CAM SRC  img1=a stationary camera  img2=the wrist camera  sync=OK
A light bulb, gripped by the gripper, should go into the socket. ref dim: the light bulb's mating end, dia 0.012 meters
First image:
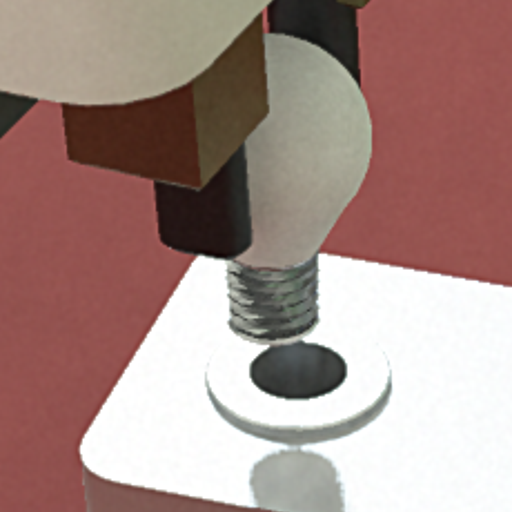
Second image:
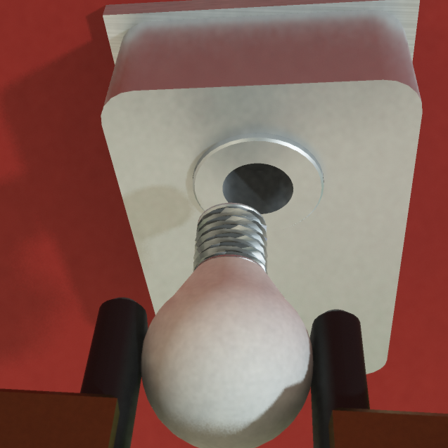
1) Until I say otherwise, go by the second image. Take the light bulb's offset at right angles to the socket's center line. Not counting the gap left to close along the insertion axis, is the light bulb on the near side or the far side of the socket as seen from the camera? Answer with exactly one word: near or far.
near

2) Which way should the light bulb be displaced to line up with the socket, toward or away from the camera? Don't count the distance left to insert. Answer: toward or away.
away

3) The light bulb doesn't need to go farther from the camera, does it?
Yes, it does.

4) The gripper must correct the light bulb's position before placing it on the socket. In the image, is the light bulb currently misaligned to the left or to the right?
To the left

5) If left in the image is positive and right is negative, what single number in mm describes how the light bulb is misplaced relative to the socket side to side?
+4.3 mm
